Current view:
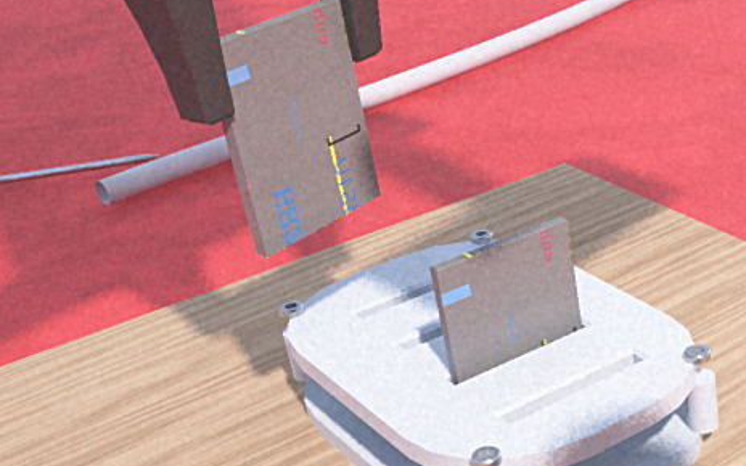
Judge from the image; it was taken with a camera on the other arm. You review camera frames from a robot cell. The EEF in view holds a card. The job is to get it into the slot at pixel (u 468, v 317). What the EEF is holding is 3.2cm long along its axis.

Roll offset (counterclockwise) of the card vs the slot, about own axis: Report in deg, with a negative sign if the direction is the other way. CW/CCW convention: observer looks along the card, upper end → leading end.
18.8

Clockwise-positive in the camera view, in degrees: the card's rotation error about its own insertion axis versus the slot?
-18.8°

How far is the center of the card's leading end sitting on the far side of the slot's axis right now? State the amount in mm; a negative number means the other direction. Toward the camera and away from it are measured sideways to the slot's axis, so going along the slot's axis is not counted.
-6.6

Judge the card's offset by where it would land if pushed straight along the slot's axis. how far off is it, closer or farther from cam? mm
closer, 6.6 mm

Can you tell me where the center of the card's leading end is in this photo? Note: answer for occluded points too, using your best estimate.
(321, 224)

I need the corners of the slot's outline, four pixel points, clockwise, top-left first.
(397, 341), (524, 288), (535, 294), (407, 348)

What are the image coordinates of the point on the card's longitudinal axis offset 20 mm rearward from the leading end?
(292, 100)

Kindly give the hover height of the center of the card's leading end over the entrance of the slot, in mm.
24.1 mm

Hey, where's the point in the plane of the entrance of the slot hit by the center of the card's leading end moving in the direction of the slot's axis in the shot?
(354, 359)

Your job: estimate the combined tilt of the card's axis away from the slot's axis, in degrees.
0.0°
